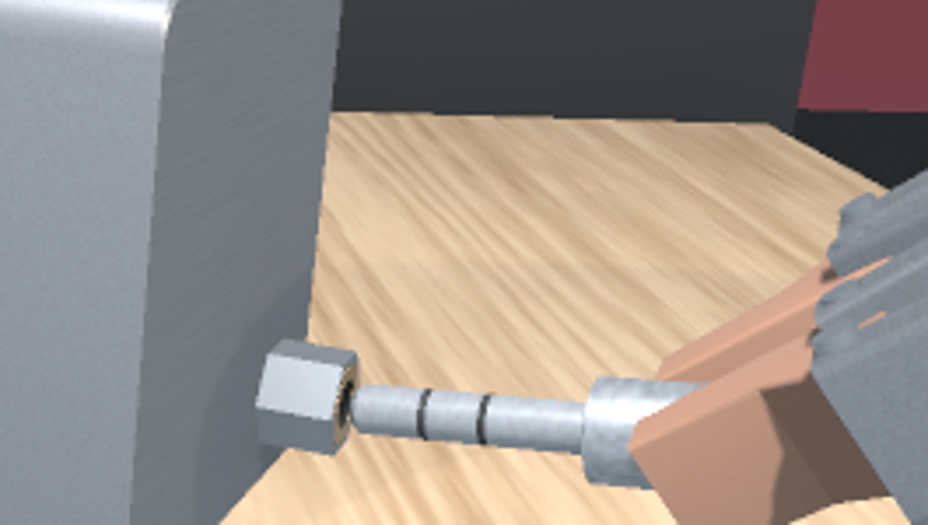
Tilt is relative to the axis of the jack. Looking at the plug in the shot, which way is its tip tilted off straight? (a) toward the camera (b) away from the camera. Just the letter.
b
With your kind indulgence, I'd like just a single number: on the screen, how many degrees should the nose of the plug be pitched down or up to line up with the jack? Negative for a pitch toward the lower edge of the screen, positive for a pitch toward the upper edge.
+5°
